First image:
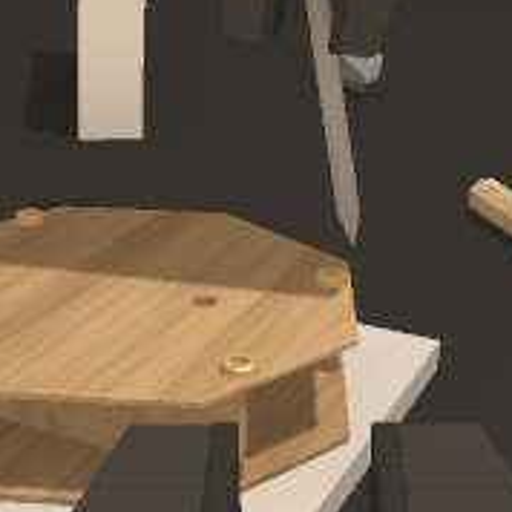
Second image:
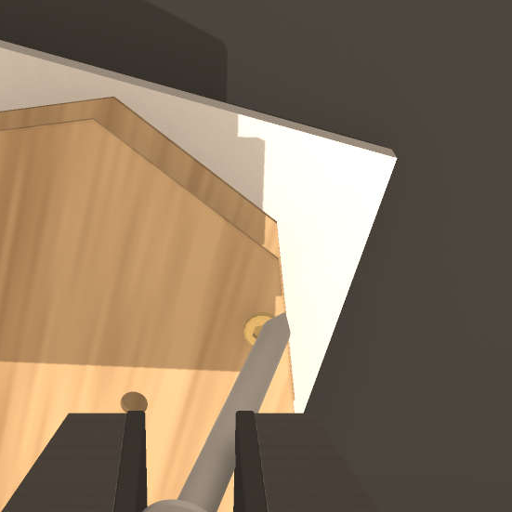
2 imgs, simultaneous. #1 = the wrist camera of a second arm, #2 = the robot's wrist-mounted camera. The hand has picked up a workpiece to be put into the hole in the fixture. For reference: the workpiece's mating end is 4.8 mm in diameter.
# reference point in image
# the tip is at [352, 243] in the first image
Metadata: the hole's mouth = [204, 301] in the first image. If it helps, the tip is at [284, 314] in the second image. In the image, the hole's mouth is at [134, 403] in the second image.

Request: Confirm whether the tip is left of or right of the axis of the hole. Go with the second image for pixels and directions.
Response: Right

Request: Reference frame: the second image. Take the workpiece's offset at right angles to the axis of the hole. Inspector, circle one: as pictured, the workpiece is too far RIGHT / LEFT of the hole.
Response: Right

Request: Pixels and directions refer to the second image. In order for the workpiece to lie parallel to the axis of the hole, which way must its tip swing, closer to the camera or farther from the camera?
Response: Farther

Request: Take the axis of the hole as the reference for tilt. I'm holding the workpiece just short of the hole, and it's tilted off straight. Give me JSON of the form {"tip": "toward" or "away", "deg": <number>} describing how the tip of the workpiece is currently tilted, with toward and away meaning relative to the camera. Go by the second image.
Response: {"tip": "toward", "deg": 2}

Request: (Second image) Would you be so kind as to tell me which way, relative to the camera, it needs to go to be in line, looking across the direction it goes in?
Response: Away from the camera

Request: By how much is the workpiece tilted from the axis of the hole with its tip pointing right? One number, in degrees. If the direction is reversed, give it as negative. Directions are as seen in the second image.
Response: +12

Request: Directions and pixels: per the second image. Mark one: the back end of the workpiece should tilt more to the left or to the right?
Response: right
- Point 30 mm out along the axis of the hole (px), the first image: [209, 158]
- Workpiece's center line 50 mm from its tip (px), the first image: [319, 14]
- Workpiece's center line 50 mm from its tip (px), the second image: [208, 480]
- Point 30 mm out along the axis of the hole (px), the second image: [108, 496]
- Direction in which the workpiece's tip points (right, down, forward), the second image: [0.28, -0.41, 0.87]
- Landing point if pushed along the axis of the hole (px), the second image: [283, 299]
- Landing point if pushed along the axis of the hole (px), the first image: [350, 273]
